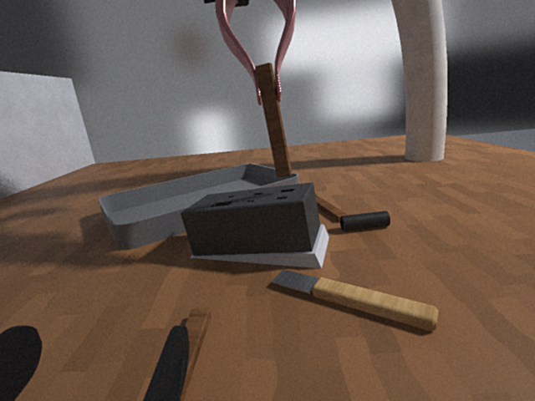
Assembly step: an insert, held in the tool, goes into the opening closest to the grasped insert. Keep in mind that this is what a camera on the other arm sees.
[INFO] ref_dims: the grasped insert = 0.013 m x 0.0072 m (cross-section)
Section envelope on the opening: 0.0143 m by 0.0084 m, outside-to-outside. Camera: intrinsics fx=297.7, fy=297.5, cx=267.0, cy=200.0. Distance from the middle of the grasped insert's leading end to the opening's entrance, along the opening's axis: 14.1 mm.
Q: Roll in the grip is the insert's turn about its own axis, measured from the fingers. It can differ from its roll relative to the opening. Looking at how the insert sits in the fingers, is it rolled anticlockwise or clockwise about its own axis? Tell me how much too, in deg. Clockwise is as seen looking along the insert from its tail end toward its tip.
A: Unclear from this view: probably between 33° clockwise and 0°. I'd look again from closer, or from another side.
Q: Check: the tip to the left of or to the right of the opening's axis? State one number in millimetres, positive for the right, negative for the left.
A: 0.4
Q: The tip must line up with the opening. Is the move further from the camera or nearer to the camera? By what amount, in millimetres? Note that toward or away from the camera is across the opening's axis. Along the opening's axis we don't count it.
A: Hard to tell from this view: somewhere between 12.0 mm nearer and 3.0 mm further. I'd look again from closer, or from another side.
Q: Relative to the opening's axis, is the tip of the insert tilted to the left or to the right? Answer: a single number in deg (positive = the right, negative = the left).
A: 0
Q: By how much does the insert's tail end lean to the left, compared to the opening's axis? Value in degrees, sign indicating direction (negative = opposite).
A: 0
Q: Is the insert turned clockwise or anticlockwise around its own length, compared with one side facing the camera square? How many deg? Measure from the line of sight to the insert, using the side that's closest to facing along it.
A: Can't tell exactly from this view: probably between 29° clockwise and 4° anticlockwise. I'd look again from closer, or from another side.
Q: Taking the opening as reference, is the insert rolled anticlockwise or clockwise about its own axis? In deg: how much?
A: Unclear from this view: somewhere between 29° clockwise and 4° anticlockwise. A closer look or another angle would help.
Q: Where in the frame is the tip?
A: (284, 175)
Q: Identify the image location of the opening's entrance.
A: (286, 190)
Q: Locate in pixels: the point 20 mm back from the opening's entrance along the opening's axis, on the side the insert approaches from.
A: (282, 169)
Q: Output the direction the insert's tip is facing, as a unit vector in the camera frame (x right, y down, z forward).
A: [0.20, 0.94, 0.29]
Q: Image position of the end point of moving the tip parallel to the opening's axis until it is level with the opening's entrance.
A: (287, 190)
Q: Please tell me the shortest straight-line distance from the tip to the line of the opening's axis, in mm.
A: 0.4
